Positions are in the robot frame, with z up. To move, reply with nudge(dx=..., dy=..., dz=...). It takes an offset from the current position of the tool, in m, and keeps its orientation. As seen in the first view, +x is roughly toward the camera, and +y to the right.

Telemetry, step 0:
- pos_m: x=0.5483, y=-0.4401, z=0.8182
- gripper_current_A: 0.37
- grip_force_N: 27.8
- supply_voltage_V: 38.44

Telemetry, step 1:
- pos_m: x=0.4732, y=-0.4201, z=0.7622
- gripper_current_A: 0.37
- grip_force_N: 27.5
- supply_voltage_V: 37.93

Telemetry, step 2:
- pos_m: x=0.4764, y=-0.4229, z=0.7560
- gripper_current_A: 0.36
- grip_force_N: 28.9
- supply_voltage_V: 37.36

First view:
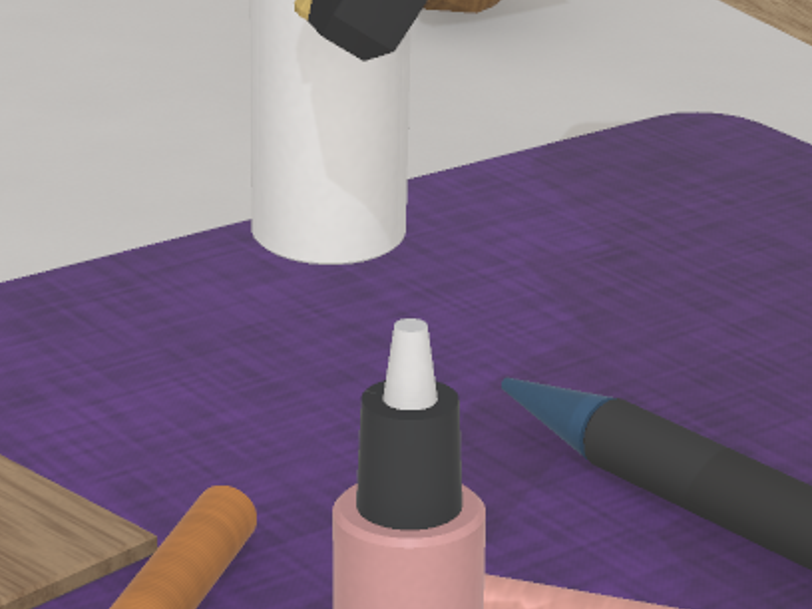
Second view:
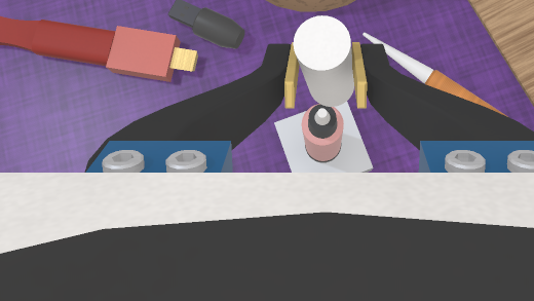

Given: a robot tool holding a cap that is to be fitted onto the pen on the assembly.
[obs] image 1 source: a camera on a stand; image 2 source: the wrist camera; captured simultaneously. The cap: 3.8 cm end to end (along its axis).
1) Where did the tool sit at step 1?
x=0.4732, y=-0.4201, z=0.7622
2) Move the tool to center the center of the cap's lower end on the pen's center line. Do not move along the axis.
nudge(dx=0.0004, dy=0.0069, dz=0.0000)
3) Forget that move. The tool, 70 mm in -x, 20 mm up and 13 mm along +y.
nudge(dx=-0.0700, dy=0.0130, dz=0.0200)
